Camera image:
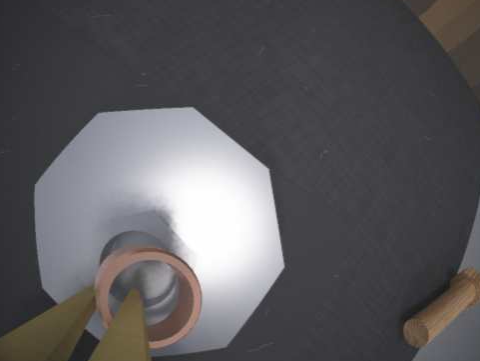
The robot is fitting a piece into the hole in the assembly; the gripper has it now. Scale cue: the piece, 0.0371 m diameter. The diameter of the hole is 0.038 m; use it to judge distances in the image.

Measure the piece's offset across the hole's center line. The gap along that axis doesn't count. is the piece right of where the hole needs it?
yes
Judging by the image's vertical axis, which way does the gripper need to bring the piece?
Up
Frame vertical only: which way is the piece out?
Toward the bottom
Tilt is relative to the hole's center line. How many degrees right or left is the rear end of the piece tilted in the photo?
20.6° right.
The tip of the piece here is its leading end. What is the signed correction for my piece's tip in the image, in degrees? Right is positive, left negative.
20.6°
